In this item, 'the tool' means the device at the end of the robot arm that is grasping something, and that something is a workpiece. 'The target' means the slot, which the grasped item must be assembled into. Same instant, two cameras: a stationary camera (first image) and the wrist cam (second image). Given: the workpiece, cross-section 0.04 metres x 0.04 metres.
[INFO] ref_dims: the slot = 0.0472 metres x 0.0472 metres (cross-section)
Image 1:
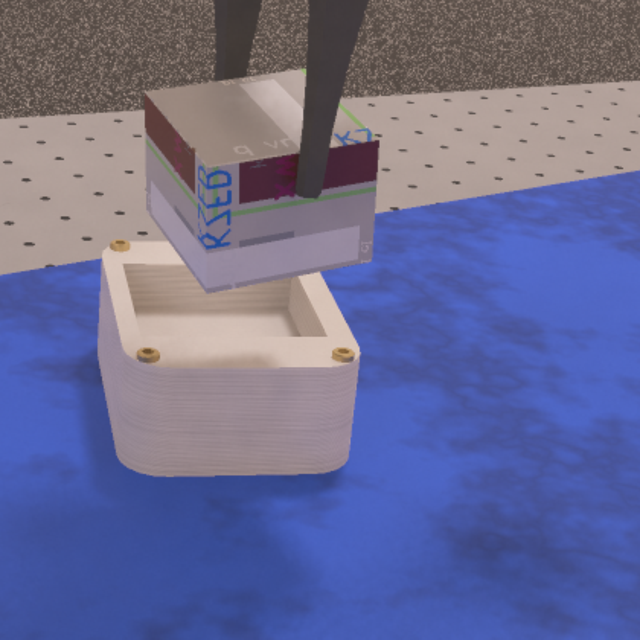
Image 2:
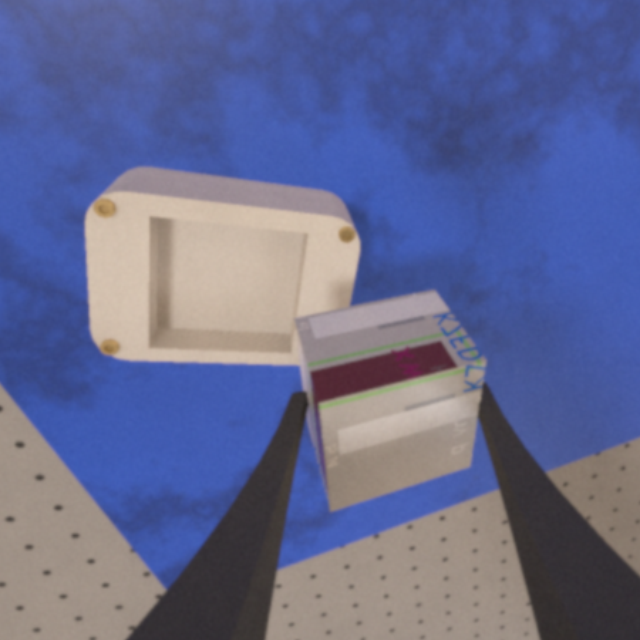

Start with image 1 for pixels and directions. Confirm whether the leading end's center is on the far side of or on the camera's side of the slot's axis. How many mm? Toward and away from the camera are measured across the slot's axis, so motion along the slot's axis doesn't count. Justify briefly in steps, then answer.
Image 1: leading end at (256, 236), slot at (221, 298)
Image 2: leading end at (368, 356), slot at (227, 291)
Let g be the gap along the axis, d the offset away from image 1's camera, and s the offset to the right in image 1
s ≈ 7.4 mm
In image 1 it looks 15.0 mm out along the axis: 0.92 g + 0.39 d = 15.0
In image 2 it looks 42.0 mm across the axis (right is positive): -0.99 d + 0.11 s = 42.0
Solving: g = 33.9 mm, d = -41.6 mm
Final answer: 41.6 mm to the camera's side
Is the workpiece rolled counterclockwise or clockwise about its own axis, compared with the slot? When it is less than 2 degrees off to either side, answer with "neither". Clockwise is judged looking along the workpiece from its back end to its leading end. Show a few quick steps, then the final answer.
Across its leading end, its midline runs from (175, 251) to (335, 222)
Matched to the slot, that would run from (170, 242) to (341, 231)
So it's rolled about 13° counterclockwise
Final answer: Counterclockwise
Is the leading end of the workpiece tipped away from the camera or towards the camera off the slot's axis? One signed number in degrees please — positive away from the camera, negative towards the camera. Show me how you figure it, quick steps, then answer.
If it were straight, the workpiece would be seen about 69° from end-on
It's seen about 61° from end-on
Its back end leans 69 - 61 = 8° towards the camera, so its leading end points away from the camera
Final answer: 8
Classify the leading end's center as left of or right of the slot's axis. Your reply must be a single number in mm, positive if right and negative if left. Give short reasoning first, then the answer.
Leading end at (256, 236), slot at (221, 298)
Gap along the axis ≈ 33.8 mm
Pushed straight in, it lands at (245, 368)
Its miss has a component of 29.8 px right
Scale that way ≈ 4.0 px/mm
Offset = 29.8 / 4.0 = 7.4 mm
Final answer: 7.4
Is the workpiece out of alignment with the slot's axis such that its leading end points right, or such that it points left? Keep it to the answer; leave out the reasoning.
Right
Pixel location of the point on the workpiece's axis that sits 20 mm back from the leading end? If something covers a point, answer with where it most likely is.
(258, 159)
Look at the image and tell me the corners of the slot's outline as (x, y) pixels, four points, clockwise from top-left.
(122, 263), (292, 265), (327, 336), (140, 336)
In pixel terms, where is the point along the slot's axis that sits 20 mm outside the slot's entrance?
(226, 227)
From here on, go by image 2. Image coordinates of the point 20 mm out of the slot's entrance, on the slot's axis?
(222, 323)
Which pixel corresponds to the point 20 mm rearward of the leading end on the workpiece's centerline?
(390, 406)
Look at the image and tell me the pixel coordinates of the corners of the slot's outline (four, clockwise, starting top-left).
(149, 216), (308, 233), (291, 353), (148, 348)
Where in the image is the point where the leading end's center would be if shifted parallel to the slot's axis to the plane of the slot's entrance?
(351, 301)
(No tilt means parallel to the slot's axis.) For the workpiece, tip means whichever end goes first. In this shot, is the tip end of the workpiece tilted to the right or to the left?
It's tilted to the left.
